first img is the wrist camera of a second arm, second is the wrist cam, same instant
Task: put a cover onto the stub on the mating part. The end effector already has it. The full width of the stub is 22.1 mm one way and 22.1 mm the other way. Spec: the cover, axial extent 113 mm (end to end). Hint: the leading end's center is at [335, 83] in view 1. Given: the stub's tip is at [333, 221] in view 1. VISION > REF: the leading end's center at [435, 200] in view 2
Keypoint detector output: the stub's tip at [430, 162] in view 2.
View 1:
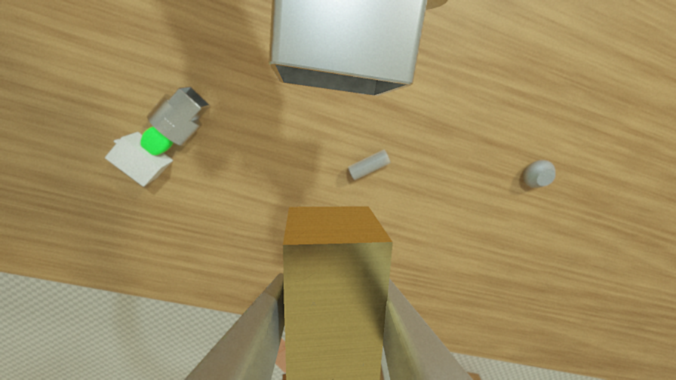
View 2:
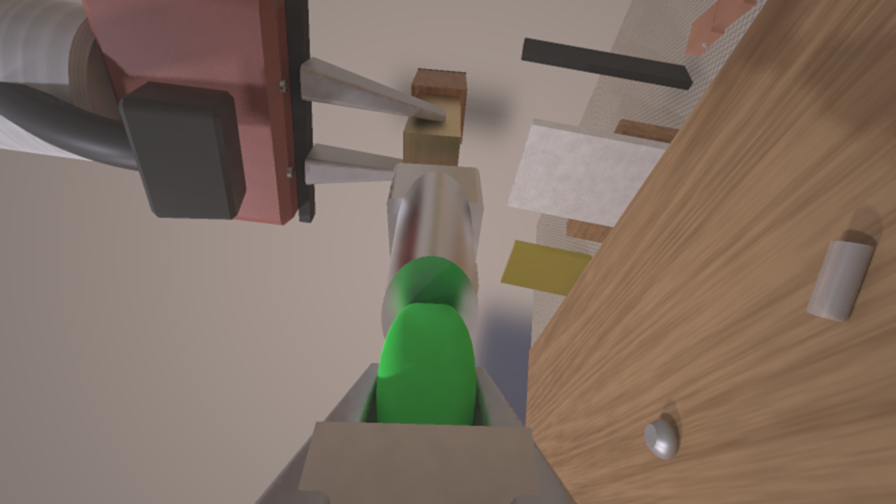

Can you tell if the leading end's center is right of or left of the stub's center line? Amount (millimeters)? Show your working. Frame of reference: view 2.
Leading end at [435, 200], stub at [430, 162]
Gap along the axis ≈ 31.2 mm
Pushed straight on, it lands at [439, 162]
Its miss has a component of 9.0 px right
Scale that way ≈ 2.51 px/mm
Offset = 9.0 / 2.51 = 3.6 mm
So: 3.6 mm right
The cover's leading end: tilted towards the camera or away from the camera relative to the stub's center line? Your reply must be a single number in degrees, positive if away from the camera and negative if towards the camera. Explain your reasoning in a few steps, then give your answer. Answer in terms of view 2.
Leading end at [435, 200]
50 mm back along its center line: [429, 324]
If it were straight, that would be at [424, 311]
The difference has a component of 13.6 px away from the camera
At about 3.09 px/mm, that's 13.6 / 3.09 = 4.4 mm
Its back end leans asin(4.4 / 50) = 5° that way, so its leading end points towards the camera
So: -5
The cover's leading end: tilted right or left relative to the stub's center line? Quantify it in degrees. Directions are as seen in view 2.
2 degrees left
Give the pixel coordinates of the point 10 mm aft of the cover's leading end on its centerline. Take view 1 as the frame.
[341, 33]
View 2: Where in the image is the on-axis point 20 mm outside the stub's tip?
[427, 184]
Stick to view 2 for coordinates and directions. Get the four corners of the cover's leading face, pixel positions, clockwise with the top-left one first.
[394, 162], [480, 167], [471, 233], [397, 229]
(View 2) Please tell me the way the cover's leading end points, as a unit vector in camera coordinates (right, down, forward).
[0.00, -0.67, 0.74]
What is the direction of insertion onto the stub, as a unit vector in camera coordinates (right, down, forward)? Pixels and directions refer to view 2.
[0.02, -0.60, 0.80]
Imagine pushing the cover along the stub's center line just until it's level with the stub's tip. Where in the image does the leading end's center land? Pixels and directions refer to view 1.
[331, 216]
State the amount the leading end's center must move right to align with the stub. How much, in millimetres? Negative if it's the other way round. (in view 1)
0.4
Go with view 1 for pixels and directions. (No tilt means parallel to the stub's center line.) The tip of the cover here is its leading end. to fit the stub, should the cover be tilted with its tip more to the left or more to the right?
right
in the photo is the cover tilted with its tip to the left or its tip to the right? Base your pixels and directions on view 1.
left
